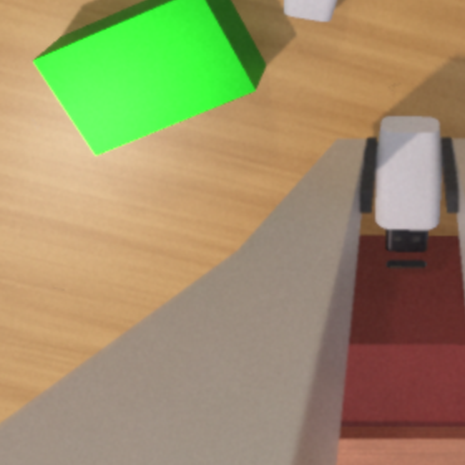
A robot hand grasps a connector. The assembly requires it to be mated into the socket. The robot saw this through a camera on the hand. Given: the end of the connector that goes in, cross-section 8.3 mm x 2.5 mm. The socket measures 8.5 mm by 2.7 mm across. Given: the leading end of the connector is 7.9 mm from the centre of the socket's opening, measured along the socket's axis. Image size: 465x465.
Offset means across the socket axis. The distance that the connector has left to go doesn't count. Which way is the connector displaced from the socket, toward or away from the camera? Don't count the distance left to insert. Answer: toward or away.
toward
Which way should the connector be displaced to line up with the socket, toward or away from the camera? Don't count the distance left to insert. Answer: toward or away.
away
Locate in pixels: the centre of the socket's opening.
[406, 264]
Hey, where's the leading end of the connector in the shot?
[406, 249]
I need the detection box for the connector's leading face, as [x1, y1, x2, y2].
[385, 244, 427, 253]
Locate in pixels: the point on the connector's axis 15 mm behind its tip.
[408, 182]
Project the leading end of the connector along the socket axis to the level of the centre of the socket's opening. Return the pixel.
[406, 281]
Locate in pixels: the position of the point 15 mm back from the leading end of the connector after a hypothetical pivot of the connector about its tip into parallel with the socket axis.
[406, 183]
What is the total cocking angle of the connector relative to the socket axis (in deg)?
1
